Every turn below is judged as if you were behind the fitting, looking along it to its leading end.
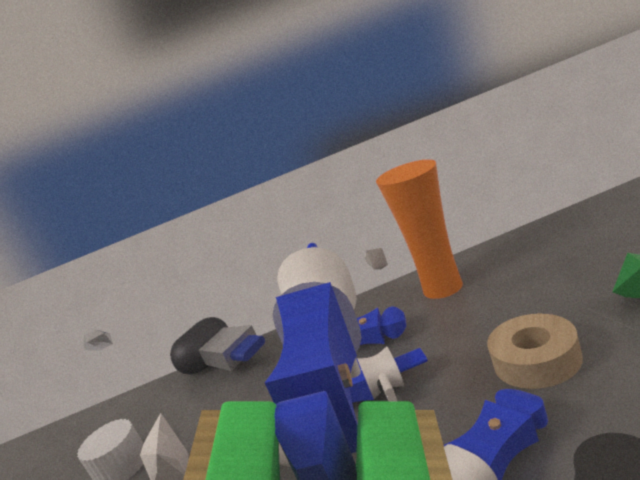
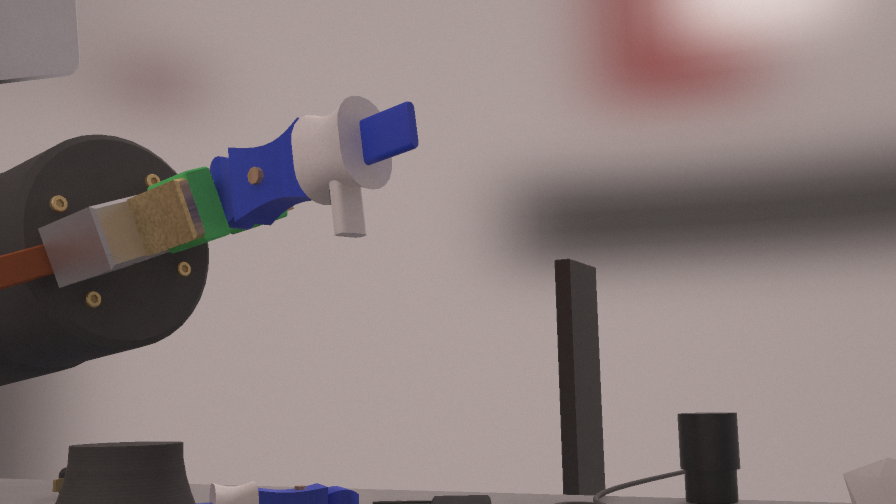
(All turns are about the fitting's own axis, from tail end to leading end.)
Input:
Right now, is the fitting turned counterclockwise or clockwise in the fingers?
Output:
Counterclockwise
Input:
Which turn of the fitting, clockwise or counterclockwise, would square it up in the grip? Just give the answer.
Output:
Clockwise
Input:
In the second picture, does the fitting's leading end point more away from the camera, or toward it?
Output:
Toward
